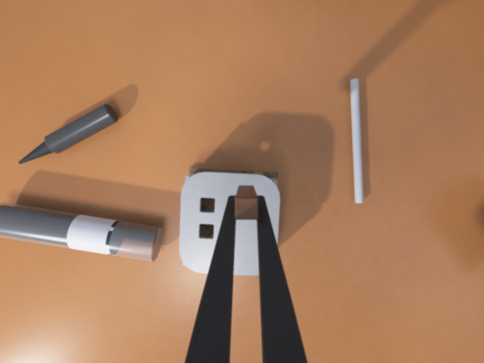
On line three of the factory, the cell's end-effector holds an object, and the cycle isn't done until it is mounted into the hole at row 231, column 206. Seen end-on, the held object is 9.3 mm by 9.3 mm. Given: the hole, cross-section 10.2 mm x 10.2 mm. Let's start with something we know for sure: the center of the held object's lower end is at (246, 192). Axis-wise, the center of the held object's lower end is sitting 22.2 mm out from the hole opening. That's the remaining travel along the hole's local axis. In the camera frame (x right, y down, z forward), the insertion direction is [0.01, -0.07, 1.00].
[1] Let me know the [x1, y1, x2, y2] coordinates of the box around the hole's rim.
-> [198, 223, 213, 238]

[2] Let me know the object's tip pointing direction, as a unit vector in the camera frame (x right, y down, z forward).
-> [0.01, -0.06, 1.00]

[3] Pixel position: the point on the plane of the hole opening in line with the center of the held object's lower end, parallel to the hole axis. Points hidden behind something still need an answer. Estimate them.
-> (246, 189)

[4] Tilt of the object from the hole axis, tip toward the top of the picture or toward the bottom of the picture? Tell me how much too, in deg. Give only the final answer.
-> 1° down

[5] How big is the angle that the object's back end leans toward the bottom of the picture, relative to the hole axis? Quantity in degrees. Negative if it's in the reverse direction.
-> -1

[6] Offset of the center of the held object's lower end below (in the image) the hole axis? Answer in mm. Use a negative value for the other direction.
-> -30

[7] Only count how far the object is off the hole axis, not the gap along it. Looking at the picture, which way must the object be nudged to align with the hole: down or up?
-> Down

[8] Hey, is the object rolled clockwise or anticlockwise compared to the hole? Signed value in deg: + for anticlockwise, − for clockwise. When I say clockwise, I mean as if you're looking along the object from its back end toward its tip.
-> 3

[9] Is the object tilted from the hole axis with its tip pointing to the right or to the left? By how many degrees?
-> 0°

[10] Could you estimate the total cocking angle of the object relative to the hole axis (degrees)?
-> 1
